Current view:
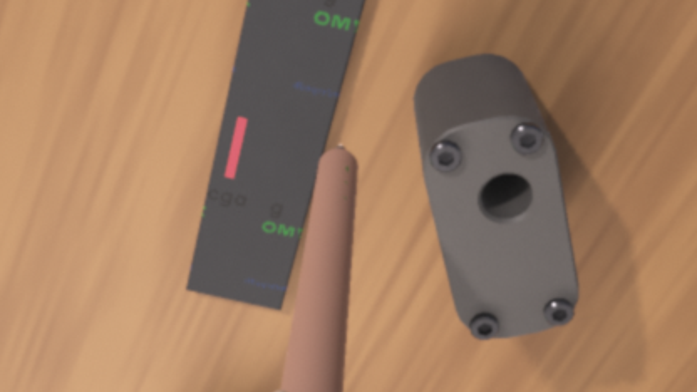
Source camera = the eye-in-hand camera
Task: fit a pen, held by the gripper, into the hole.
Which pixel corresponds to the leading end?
(340,145)
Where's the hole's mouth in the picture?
(507,198)
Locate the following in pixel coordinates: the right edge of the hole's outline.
(533,194)
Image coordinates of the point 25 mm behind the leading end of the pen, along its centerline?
(334,198)
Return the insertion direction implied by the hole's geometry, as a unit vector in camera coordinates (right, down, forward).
[0.02, -0.45, 0.89]
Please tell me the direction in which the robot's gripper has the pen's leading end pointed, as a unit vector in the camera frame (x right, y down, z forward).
[0.05, -0.39, 0.92]
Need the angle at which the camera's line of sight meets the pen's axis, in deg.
22
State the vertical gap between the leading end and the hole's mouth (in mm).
3.5
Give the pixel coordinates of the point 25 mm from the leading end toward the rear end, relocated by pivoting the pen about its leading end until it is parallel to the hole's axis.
(338,206)
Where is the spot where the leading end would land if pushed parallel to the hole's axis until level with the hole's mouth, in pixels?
(341,138)
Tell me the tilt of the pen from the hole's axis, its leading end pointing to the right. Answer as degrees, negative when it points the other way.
1
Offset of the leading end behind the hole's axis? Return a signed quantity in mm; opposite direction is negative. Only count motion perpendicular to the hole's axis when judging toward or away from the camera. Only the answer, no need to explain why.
-19.3
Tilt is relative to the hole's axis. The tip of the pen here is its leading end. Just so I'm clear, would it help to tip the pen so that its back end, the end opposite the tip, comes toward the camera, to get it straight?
No
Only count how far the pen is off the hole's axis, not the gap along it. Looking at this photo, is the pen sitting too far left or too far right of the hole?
It's sitting too far left.
